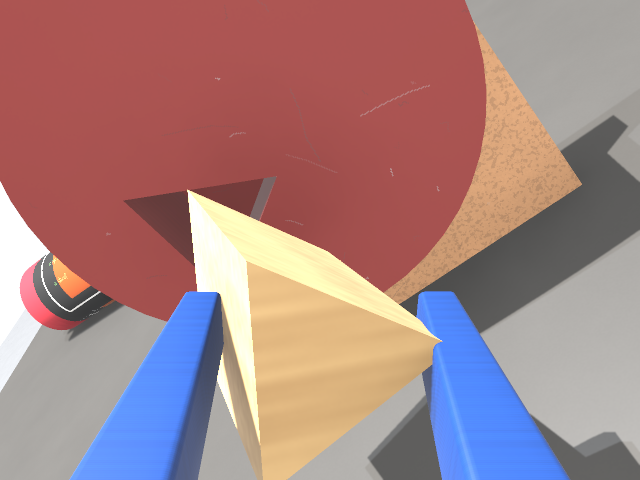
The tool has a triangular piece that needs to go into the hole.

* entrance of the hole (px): [210, 227]
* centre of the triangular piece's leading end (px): [241, 263]
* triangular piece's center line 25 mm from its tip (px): [263, 291]
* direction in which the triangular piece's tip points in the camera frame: [-0.32, -0.23, 0.92]
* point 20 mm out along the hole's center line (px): [201, 264]
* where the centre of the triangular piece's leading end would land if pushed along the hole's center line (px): [245, 236]
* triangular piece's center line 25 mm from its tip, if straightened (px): [233, 318]
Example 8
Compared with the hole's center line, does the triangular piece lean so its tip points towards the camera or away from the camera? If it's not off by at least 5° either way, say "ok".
away
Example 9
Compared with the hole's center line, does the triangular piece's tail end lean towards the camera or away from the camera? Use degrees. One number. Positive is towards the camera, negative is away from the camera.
19
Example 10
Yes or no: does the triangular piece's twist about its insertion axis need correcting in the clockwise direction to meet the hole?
No
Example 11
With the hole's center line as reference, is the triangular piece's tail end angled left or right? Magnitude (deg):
13° right
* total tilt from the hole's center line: 23°
